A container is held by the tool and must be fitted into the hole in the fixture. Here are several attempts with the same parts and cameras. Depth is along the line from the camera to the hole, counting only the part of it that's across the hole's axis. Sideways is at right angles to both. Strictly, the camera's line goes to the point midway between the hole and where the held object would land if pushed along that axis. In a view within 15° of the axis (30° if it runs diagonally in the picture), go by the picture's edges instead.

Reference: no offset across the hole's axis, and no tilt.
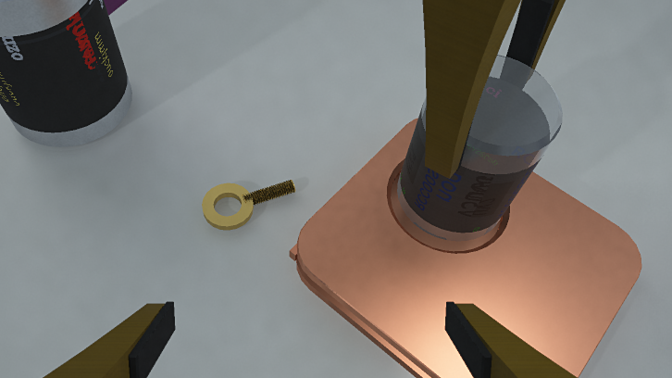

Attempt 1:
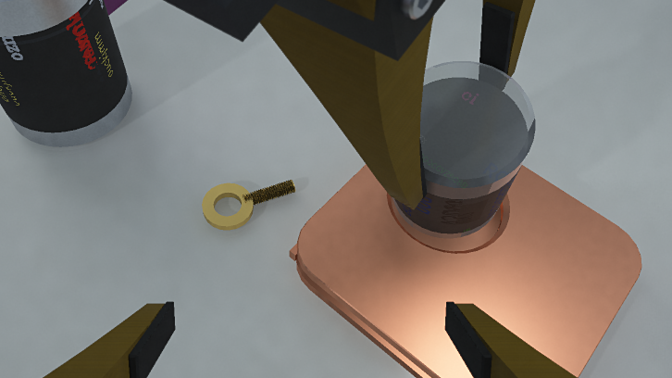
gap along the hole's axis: 6.3 mm

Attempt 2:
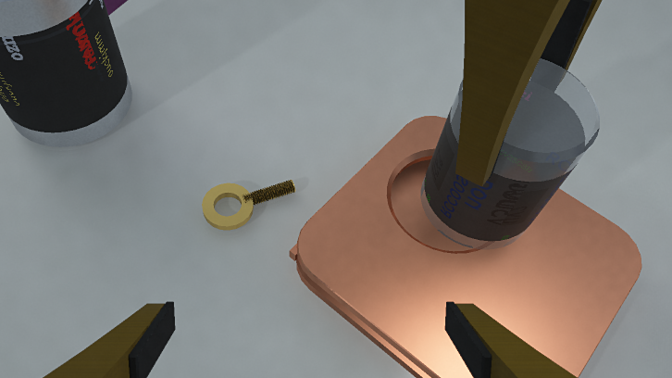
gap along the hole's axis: 6.9 mm

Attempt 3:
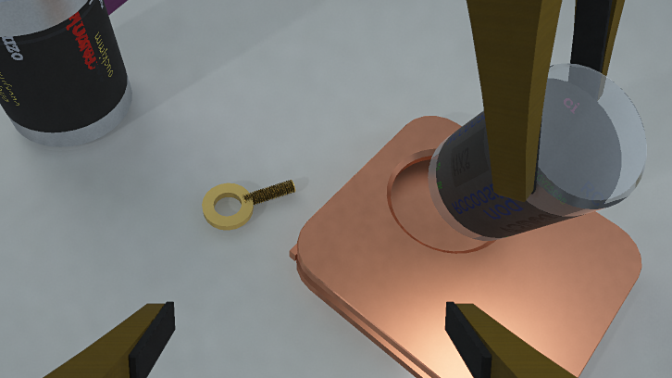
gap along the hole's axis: 17.5 mm

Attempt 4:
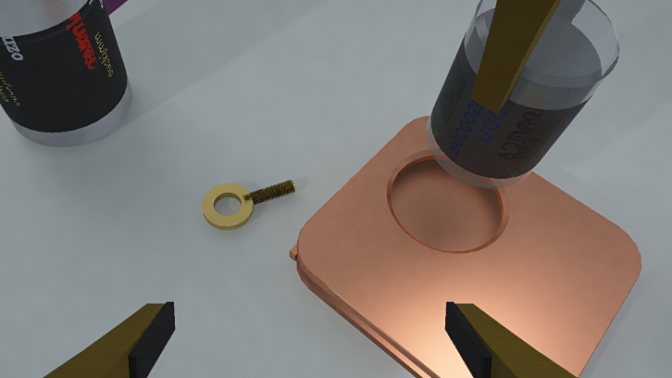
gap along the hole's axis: 23.2 mm

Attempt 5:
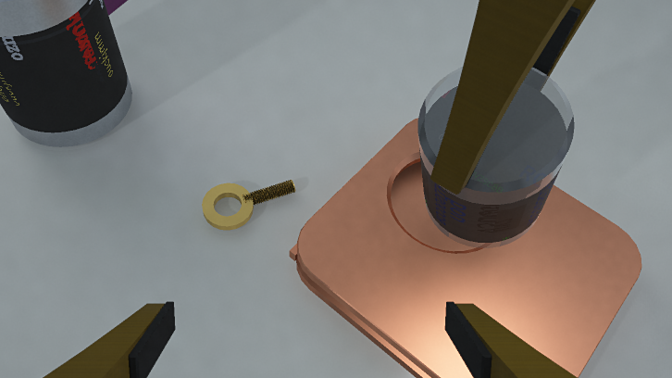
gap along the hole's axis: 13.6 mm

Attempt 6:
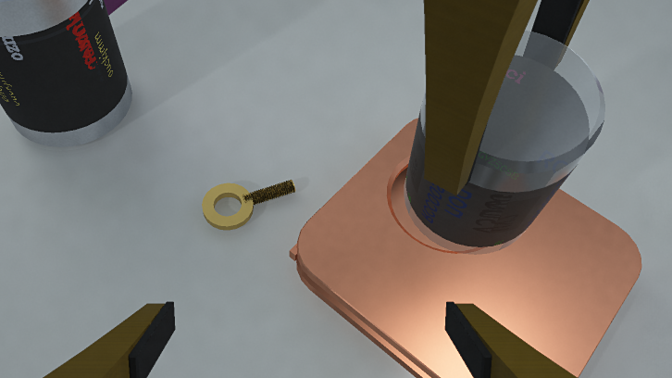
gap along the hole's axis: 32.8 mm

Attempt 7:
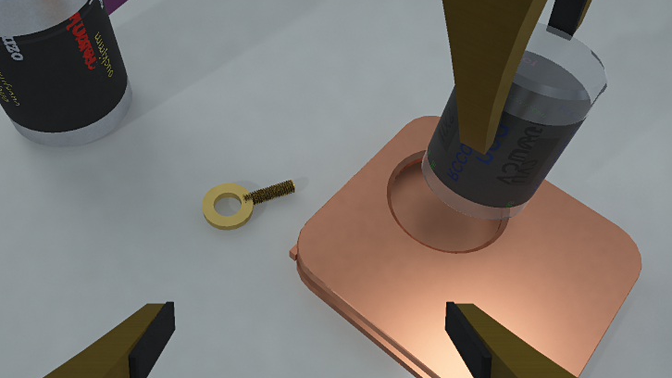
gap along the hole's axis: 11.0 mm
